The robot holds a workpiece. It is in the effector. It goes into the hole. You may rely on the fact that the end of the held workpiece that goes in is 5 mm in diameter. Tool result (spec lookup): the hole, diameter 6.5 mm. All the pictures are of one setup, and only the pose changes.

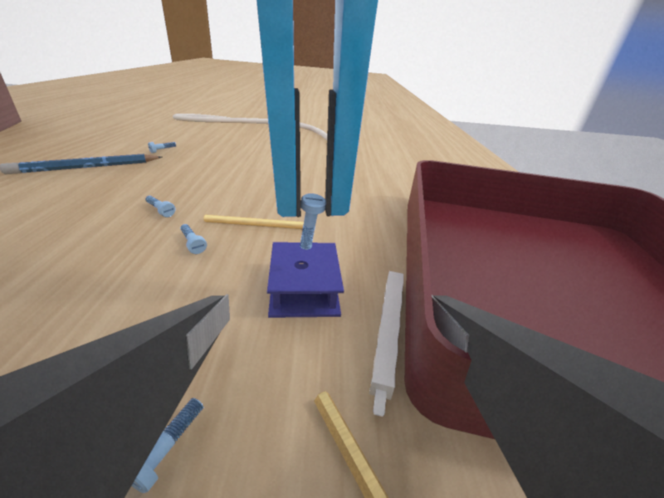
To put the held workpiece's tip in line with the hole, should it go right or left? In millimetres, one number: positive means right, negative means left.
-2
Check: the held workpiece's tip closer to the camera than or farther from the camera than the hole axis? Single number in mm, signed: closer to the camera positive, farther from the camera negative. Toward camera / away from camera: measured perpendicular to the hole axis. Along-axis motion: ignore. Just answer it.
3
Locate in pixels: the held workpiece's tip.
x=305, y=246
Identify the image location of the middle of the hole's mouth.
x=301, y=265
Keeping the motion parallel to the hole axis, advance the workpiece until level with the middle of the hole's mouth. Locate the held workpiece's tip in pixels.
x=304, y=269

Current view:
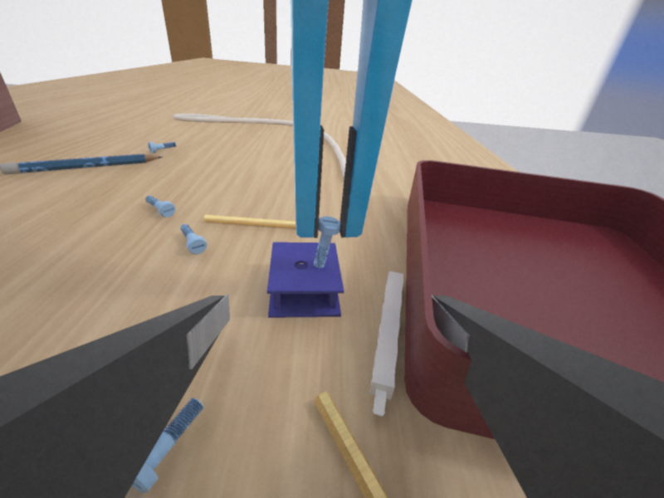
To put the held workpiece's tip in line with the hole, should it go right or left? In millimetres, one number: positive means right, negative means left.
-8
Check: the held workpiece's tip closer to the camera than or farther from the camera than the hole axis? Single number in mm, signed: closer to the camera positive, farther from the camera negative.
0
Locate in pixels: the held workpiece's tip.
x=319, y=264
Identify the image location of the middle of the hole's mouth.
x=301, y=265
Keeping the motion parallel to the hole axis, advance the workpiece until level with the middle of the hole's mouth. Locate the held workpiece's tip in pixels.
x=318, y=265

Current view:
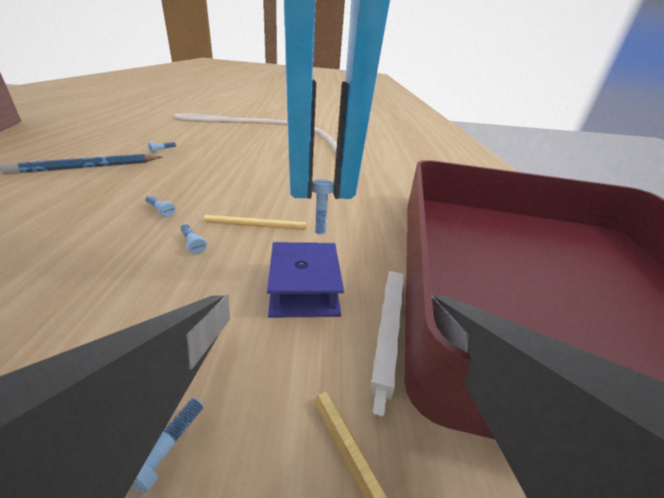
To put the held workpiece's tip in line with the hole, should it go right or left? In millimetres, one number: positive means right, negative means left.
-8
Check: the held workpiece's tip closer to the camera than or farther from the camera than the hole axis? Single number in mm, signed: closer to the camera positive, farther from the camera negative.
-7
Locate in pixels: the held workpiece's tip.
x=320, y=232
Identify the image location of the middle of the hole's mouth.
x=301, y=265
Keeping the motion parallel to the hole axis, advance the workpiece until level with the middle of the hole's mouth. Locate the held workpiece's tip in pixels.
x=318, y=256

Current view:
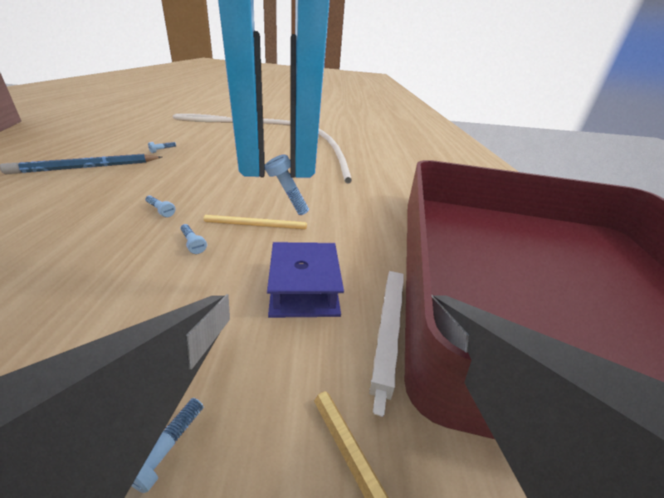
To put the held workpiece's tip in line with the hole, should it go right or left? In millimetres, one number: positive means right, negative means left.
0
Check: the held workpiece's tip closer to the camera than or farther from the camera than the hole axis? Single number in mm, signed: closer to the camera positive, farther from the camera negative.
2
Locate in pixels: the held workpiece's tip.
x=303, y=211
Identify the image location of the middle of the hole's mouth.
x=301, y=265
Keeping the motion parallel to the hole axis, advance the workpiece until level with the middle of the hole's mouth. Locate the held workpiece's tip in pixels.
x=302, y=268

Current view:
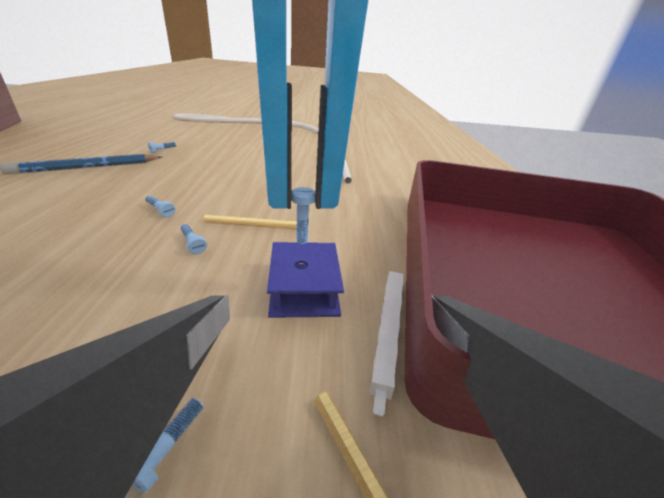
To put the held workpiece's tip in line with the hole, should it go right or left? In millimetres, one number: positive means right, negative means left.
0
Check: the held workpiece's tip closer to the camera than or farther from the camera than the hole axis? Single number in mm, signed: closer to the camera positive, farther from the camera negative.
0
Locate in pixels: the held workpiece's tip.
x=302, y=241
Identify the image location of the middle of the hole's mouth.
x=301, y=265
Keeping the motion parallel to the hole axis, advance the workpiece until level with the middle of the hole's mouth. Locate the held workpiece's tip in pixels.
x=301, y=265

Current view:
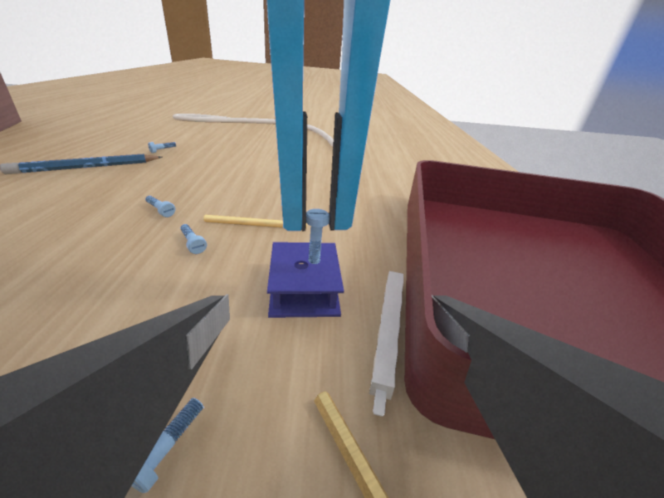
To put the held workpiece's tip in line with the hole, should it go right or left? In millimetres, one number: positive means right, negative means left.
-5
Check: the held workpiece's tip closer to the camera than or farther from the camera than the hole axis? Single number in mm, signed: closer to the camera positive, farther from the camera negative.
4
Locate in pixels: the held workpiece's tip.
x=314, y=261
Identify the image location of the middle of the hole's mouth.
x=301, y=265
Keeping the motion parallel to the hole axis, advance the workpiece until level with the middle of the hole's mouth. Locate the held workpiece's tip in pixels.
x=313, y=270

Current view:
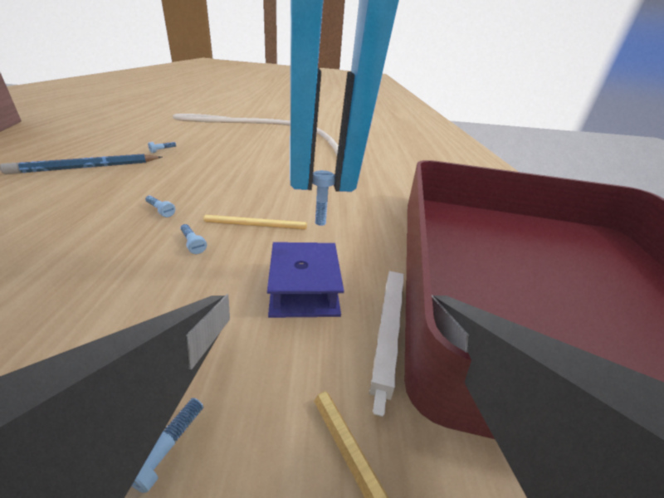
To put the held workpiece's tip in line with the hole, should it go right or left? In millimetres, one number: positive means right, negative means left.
-8
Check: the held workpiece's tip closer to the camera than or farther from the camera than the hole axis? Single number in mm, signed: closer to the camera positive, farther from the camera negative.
-9
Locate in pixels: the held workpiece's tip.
x=320, y=223
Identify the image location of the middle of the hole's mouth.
x=301, y=265
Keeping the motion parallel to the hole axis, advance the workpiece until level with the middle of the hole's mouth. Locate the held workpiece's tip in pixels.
x=318, y=254

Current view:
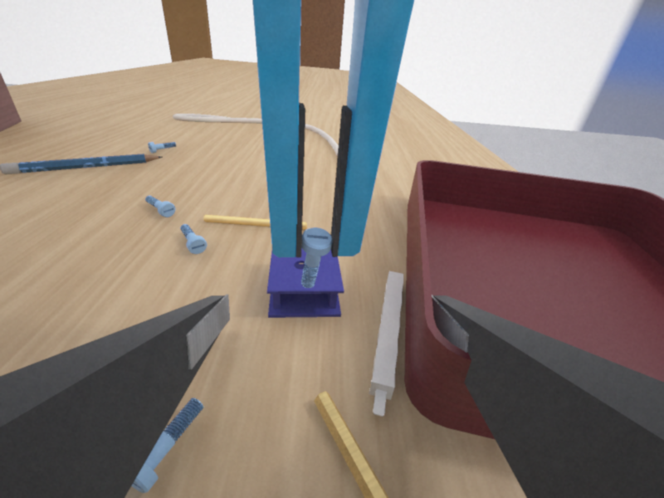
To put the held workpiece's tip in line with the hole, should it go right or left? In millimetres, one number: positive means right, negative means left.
-3
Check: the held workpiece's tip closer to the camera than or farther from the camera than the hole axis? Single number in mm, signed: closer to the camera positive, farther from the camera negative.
27
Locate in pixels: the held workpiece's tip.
x=307, y=282
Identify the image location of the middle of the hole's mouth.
x=301, y=265
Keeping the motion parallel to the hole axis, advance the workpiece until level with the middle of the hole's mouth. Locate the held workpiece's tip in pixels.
x=306, y=308
